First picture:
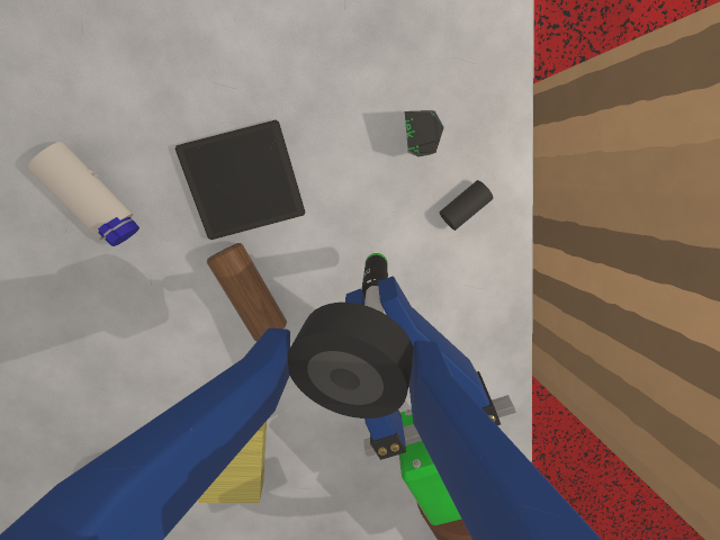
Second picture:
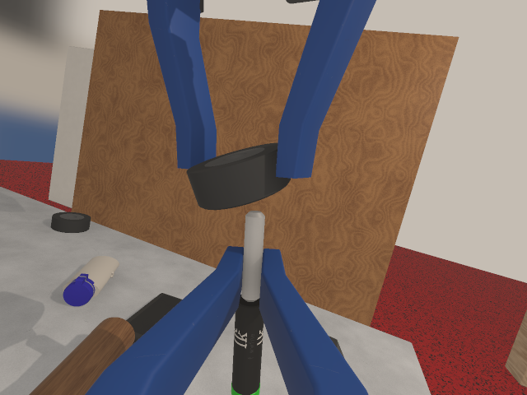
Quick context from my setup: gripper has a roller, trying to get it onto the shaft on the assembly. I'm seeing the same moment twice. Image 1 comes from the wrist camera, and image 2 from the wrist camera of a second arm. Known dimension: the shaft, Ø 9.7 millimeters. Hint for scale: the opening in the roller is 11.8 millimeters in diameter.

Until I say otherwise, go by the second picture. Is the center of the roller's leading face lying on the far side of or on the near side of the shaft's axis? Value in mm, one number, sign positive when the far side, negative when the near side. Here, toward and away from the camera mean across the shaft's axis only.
1.9

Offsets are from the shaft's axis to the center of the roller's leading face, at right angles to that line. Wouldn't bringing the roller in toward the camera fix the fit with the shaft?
Yes

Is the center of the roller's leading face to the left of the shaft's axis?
yes

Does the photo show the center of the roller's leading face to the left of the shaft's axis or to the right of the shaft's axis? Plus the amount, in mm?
left, 5.9 mm

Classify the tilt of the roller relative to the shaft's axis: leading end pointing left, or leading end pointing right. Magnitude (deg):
right, 19 degrees

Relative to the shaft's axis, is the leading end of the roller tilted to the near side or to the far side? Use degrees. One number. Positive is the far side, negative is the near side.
10

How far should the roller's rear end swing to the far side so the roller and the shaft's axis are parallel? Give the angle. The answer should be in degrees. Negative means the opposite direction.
10

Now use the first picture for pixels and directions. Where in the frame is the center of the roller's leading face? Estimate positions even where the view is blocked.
(357, 345)

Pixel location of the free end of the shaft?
(372, 332)

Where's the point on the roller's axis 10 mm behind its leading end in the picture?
(350, 364)

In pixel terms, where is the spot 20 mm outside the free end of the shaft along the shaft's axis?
(371, 356)

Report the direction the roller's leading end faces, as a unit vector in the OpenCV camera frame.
[0.26, -0.56, 0.78]

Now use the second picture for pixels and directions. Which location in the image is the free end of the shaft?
(255, 211)

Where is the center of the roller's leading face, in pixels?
(244, 190)

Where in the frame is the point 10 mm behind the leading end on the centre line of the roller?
(239, 171)

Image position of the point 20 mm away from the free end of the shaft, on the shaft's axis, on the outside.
(257, 171)

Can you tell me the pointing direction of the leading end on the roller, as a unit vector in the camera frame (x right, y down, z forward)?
[0.26, 0.92, 0.30]

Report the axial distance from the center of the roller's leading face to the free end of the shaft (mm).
10.0 mm

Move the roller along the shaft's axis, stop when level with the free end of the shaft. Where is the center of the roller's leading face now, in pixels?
(243, 210)

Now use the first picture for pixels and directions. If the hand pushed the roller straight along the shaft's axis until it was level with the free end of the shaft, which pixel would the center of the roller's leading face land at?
(358, 333)
